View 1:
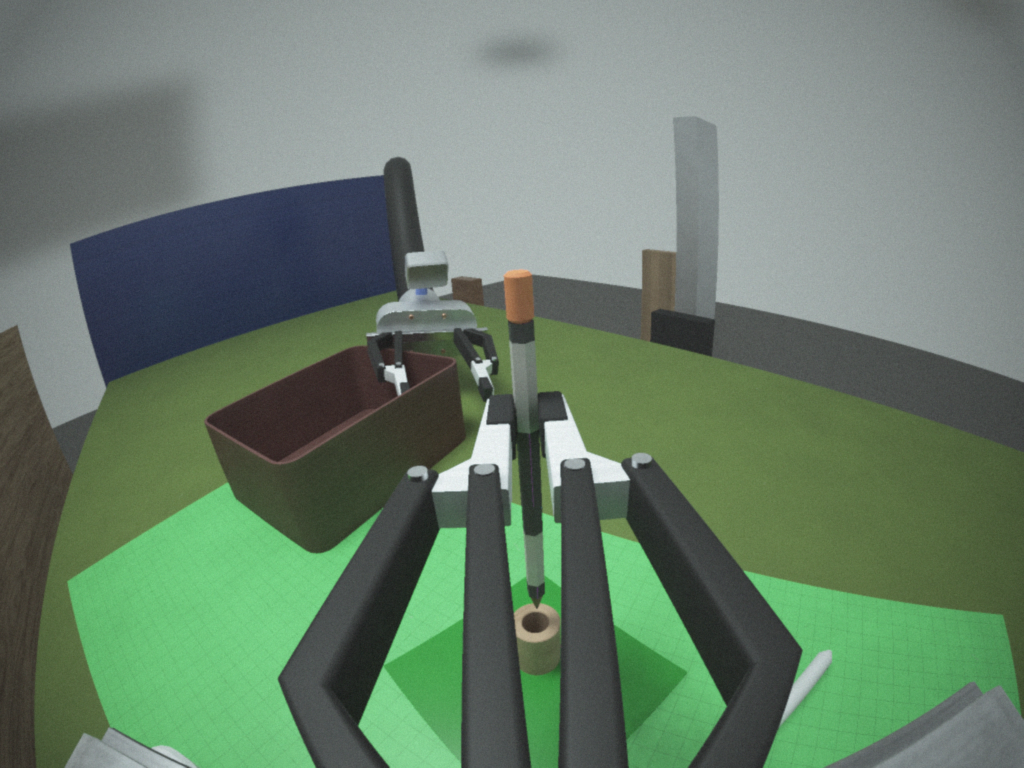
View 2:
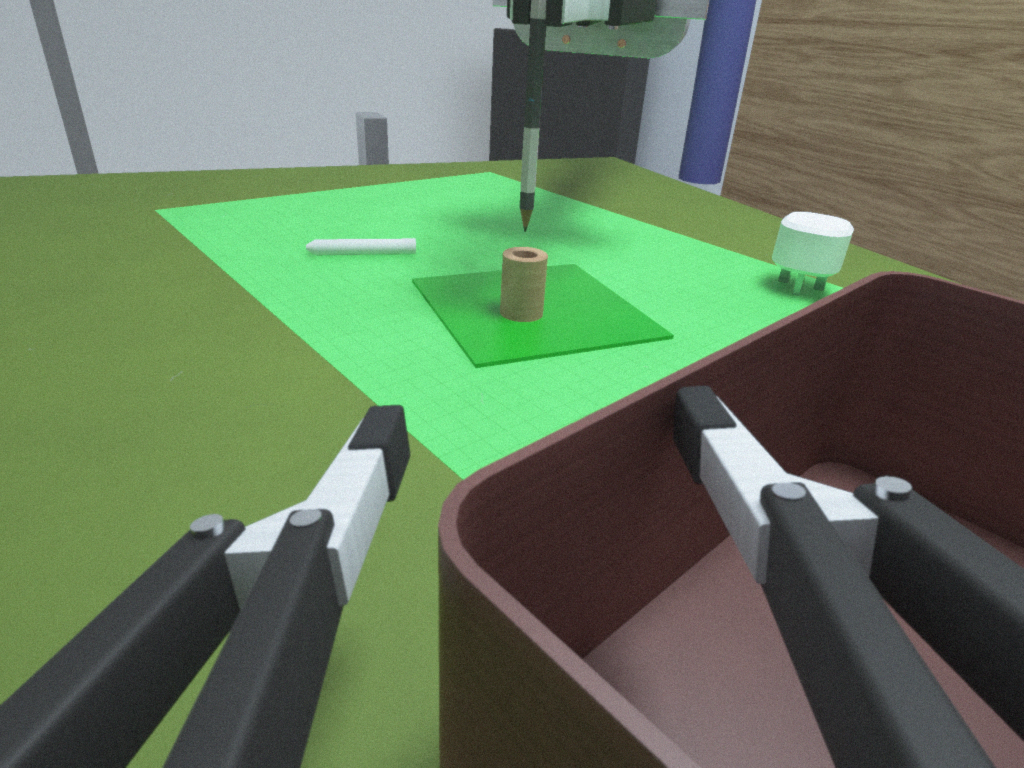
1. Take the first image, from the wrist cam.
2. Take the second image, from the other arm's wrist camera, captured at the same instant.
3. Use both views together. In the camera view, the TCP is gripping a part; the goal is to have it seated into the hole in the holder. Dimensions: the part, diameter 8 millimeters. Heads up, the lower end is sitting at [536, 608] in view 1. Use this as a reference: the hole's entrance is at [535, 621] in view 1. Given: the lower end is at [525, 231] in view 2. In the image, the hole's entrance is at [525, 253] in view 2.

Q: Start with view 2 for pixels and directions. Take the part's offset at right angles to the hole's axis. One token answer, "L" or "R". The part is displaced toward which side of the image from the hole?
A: L

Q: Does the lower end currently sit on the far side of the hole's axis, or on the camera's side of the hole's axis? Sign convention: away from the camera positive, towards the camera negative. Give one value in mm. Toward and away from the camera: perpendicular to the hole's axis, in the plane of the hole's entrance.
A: 0.6

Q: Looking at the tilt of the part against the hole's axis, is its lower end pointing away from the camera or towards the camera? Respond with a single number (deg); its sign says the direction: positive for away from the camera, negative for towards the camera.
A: 0
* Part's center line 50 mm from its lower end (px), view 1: [532, 529]
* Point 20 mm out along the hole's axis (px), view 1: [533, 596]
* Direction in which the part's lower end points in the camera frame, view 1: [0.07, 0.91, 0.40]
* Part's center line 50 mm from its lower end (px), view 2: [531, 126]
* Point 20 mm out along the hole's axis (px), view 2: [527, 215]
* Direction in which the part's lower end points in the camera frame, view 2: [-0.06, 0.87, 0.50]
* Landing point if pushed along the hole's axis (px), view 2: [523, 253]
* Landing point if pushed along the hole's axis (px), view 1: [537, 622]
